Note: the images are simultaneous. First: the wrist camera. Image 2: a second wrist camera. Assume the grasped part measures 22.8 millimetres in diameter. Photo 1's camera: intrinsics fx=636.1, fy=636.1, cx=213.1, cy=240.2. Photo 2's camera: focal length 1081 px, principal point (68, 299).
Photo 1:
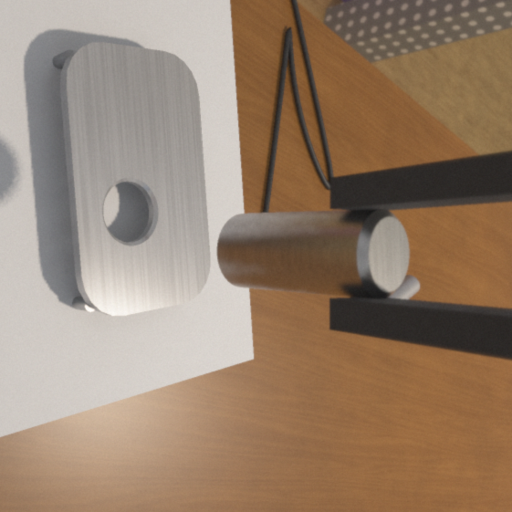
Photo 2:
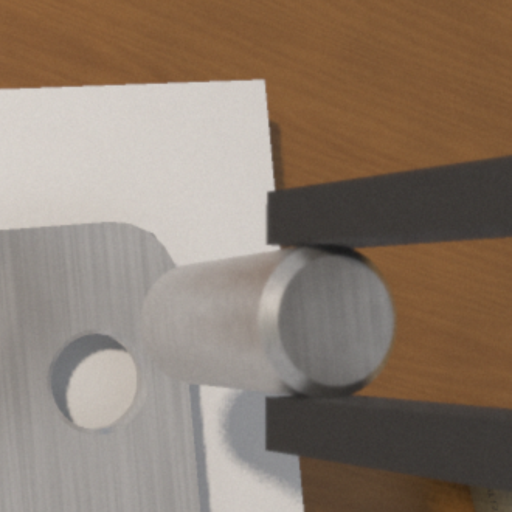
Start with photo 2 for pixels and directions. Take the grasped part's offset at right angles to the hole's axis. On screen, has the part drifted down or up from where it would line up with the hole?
Up
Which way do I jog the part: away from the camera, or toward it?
away
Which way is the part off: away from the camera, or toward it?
toward
